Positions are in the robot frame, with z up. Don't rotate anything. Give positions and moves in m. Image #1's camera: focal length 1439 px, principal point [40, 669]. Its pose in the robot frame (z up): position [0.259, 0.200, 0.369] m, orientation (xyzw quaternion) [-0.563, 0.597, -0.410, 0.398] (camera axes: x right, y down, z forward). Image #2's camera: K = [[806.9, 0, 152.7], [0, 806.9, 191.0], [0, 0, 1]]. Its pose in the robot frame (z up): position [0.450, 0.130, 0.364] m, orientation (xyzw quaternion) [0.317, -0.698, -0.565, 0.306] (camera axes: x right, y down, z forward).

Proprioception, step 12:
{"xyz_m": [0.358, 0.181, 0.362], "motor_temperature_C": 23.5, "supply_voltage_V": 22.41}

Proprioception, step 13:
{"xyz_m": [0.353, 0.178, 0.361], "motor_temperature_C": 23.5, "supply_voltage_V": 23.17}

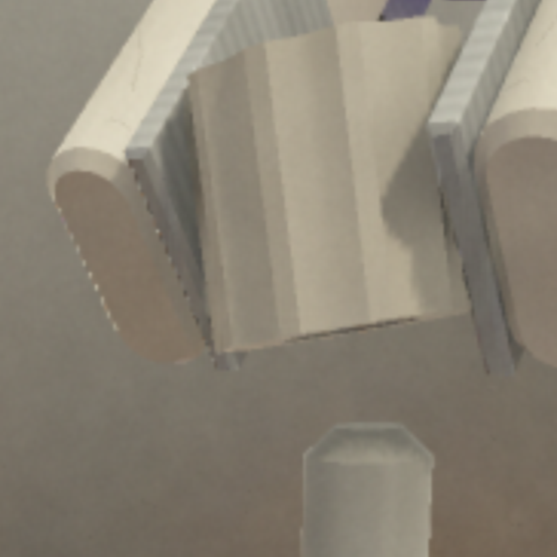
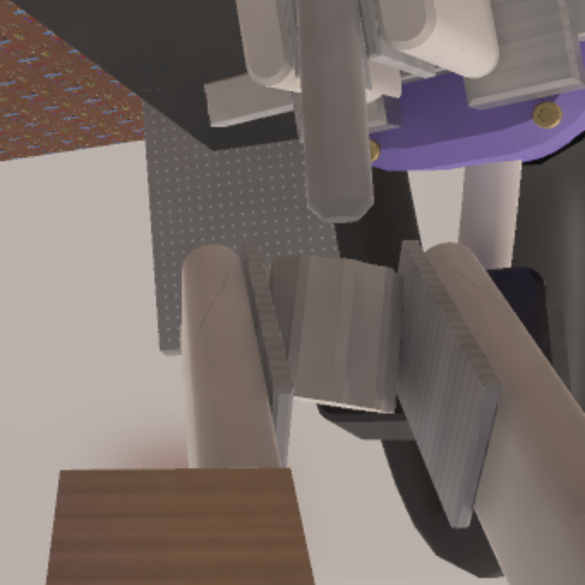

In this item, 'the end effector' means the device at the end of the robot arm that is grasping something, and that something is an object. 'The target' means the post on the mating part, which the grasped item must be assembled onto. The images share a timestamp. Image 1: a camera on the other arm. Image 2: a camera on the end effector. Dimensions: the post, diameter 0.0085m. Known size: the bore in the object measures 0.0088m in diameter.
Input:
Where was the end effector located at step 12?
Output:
[0.358, 0.181, 0.362]
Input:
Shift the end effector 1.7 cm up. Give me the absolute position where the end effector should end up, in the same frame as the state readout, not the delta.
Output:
[0.353, 0.178, 0.378]
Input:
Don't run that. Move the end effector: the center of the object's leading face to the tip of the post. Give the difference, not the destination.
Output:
[0.000, -0.002, -0.006]
